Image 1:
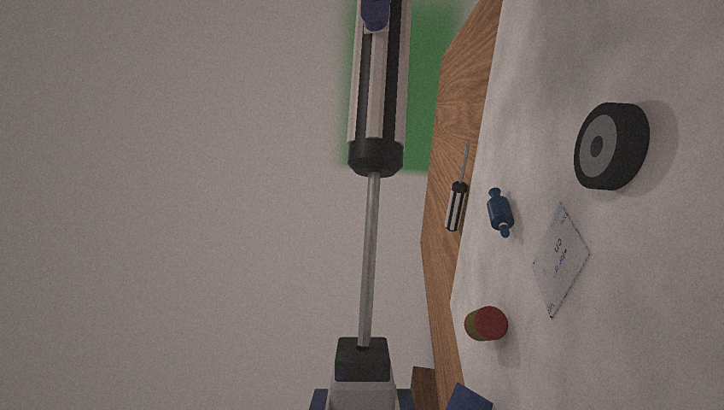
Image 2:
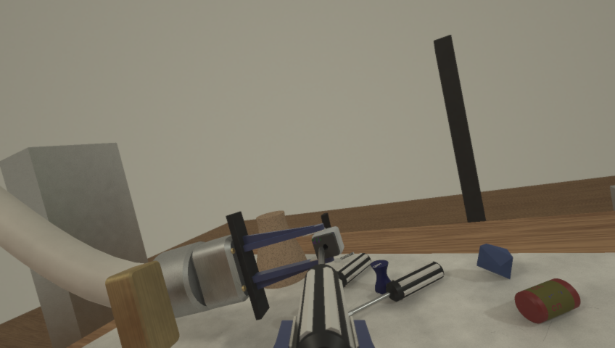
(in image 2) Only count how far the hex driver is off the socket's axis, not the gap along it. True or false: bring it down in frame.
False
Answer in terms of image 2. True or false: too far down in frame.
True
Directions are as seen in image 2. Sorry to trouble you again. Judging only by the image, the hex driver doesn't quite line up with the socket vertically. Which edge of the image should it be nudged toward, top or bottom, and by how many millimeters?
Top, 1 mm
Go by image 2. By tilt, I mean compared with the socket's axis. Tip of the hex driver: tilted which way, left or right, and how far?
11° to the left
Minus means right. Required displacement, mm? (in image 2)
-3 mm
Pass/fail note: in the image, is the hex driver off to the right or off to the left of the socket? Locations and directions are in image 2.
Off to the left
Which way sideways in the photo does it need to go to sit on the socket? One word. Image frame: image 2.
right
